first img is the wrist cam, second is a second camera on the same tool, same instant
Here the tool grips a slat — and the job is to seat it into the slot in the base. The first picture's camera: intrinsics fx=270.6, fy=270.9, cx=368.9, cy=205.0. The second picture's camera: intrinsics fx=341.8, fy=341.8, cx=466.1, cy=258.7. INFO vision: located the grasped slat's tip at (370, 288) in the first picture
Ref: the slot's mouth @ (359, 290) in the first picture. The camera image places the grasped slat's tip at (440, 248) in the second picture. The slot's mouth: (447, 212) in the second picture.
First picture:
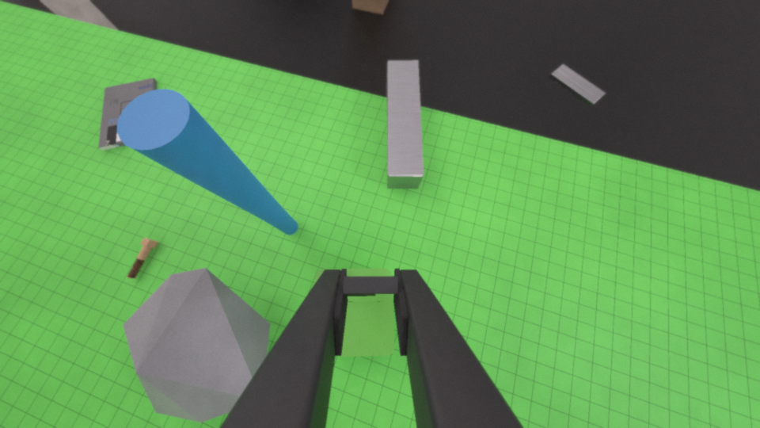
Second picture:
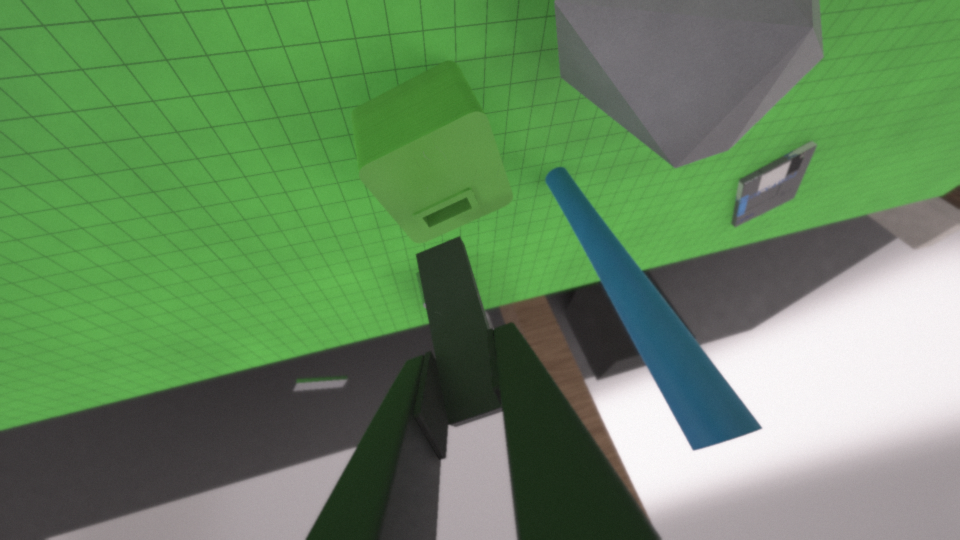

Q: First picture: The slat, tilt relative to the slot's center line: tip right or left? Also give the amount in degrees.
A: 2 degrees left
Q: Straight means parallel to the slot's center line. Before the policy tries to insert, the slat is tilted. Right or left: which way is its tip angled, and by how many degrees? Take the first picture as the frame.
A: Left, 2 degrees
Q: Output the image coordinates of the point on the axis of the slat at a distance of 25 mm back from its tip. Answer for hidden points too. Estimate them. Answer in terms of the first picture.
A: (370, 287)
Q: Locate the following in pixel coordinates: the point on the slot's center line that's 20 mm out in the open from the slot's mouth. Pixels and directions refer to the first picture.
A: (356, 289)
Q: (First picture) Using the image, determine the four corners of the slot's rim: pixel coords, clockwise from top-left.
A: (343, 284), (375, 283), (375, 296), (342, 296)
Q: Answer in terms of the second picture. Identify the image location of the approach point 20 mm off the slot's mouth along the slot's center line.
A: (460, 250)
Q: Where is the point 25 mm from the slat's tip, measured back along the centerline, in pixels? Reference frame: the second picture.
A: (453, 304)
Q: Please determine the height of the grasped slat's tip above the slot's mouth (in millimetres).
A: 15
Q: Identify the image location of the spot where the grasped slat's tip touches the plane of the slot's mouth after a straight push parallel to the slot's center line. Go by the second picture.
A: (431, 220)
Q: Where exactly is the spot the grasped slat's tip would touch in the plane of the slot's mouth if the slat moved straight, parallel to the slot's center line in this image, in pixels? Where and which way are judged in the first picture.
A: (371, 289)
